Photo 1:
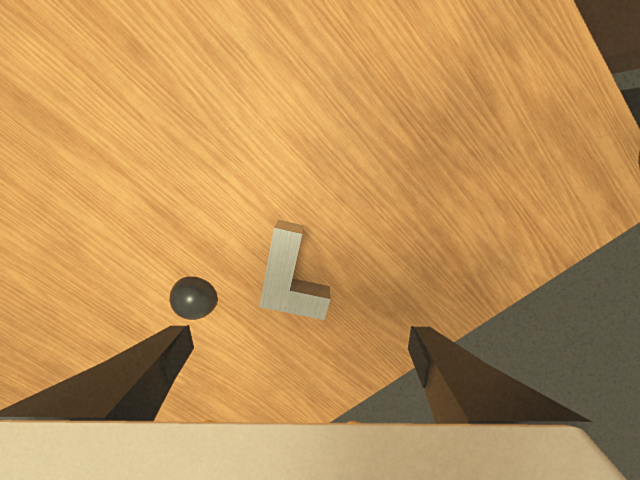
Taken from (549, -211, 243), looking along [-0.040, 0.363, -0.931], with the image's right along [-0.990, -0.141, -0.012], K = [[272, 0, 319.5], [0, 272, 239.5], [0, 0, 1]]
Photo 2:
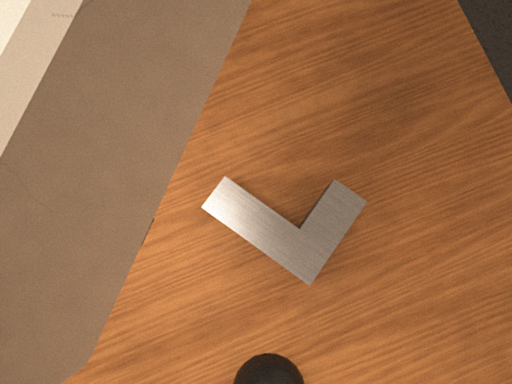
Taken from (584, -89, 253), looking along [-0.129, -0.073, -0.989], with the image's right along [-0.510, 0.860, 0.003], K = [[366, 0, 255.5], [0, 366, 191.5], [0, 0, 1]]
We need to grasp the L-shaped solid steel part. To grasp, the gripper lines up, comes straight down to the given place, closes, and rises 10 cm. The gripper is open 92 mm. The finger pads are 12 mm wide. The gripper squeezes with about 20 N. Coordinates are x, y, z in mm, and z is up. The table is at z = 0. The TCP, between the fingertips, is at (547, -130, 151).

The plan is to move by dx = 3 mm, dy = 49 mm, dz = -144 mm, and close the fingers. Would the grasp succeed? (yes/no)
yes

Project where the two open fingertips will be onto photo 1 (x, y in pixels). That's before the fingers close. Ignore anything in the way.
(256, 273) and (349, 273)

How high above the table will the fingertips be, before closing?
7 mm

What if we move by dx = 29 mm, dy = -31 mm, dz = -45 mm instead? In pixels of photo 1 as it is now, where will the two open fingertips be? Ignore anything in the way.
(173, 225) and (345, 225)

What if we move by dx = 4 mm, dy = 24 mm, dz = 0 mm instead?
(184, 377) and (385, 378)

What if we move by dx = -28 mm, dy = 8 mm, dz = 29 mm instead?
(237, 425) and (510, 427)

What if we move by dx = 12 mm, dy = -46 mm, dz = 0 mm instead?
(153, 232) and (408, 232)

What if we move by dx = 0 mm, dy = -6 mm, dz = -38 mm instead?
(223, 279) and (391, 279)

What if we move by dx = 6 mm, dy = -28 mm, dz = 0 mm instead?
(173, 276) and (412, 276)

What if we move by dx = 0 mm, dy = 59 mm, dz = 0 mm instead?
(195, 428) and (378, 430)

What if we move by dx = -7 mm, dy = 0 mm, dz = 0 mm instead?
(208, 338) and (425, 339)
